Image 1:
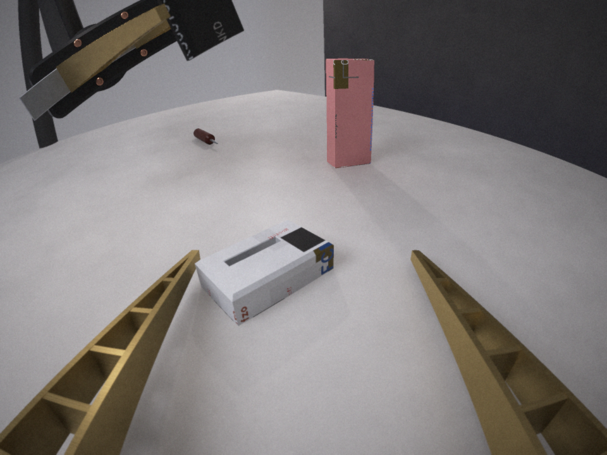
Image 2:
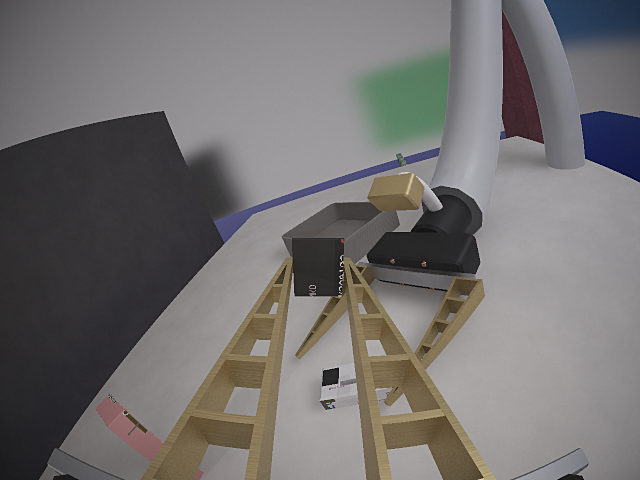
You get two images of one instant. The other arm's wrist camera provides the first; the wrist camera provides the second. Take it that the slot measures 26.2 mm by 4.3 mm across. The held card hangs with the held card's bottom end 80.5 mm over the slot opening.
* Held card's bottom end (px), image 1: [216, 44]
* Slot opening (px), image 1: [253, 250]
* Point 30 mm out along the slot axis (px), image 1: [244, 183]
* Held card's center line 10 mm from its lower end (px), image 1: [205, 19]
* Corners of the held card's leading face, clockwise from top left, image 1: [186, 61], [241, 31], [244, 30], [189, 60]
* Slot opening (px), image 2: [357, 379]
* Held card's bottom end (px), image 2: [318, 295]
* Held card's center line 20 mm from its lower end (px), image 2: [318, 261]
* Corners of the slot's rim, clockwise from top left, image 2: [339, 381], [376, 373], [376, 378], [339, 385]
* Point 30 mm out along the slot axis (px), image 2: [344, 352]
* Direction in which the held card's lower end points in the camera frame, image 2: [0.00, 0.91, 0.42]
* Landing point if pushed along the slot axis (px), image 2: [361, 386]
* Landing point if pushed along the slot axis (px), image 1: [241, 246]
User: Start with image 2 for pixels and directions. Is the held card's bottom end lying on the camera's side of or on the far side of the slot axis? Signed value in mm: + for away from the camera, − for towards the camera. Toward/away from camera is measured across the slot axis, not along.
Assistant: -7
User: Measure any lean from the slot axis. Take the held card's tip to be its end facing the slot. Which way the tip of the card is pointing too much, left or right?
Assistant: It points too much to the left.
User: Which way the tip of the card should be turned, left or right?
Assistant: It should be turned to the right.
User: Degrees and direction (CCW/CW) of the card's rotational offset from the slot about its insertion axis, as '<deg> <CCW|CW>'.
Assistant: 4 CCW
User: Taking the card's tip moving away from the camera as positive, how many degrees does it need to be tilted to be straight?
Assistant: -7°
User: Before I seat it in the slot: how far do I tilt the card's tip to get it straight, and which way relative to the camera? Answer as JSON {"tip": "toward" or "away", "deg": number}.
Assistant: {"tip": "toward", "deg": 7}
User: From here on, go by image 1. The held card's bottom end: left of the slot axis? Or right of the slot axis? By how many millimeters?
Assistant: 5 mm left
